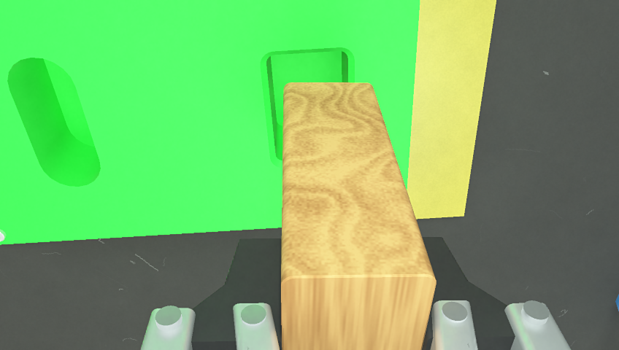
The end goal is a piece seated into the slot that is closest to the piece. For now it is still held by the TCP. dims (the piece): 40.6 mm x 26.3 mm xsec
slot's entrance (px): (310, 111)
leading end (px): (326, 142)
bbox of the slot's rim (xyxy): [265, 52, 349, 164]
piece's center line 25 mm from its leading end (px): (332, 189)
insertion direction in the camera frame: [-0.04, -0.56, 0.83]
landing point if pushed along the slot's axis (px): (321, 106)
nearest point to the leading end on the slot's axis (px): (312, 148)
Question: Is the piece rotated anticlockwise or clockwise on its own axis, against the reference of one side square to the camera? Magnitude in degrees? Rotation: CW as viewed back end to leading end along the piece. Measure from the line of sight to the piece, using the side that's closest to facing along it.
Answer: clockwise, 8.2°
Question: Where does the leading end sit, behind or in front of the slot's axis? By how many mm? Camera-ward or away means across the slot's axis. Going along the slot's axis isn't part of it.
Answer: in front, 2 mm
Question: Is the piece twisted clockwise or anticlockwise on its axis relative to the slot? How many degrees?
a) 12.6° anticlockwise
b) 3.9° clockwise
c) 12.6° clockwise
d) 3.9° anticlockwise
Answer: b
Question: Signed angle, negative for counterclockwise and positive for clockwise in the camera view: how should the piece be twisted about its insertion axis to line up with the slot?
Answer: -3.9°
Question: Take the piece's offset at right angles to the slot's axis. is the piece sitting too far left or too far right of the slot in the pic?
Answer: too far right
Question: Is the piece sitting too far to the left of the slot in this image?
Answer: No
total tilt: 0.0°
